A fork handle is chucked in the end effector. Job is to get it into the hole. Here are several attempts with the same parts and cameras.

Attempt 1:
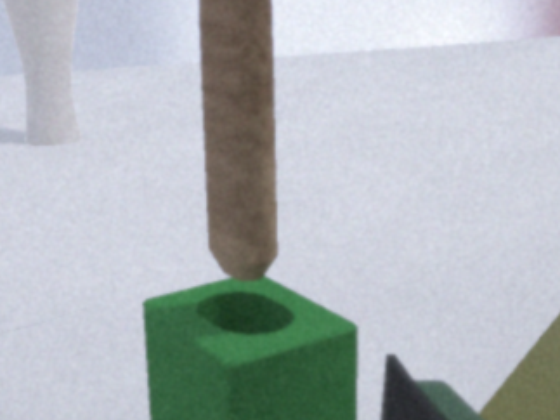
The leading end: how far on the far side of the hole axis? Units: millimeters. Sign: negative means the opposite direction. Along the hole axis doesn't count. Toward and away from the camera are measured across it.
0.0
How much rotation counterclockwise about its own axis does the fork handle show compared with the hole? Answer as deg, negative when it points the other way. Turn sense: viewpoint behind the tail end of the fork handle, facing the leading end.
0
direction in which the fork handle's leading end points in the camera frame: [0.07, 0.97, 0.25]

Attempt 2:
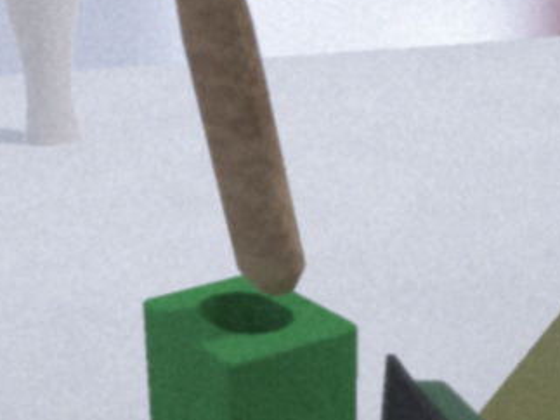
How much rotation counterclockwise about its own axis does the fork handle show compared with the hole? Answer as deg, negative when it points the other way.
0
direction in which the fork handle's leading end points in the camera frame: [0.26, 0.92, 0.29]

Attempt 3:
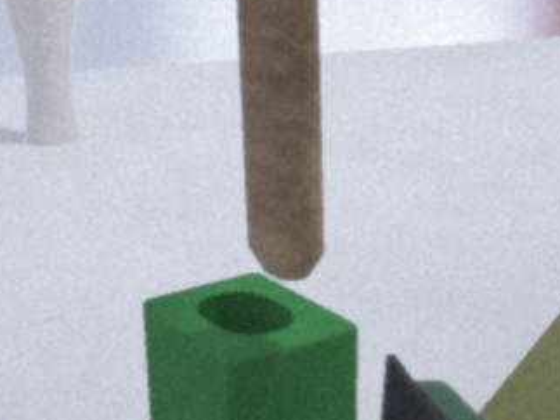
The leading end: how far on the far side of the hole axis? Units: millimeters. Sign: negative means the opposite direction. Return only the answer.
-9.0
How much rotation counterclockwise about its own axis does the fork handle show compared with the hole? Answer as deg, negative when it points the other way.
0
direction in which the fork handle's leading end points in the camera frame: [0.09, 0.96, 0.25]
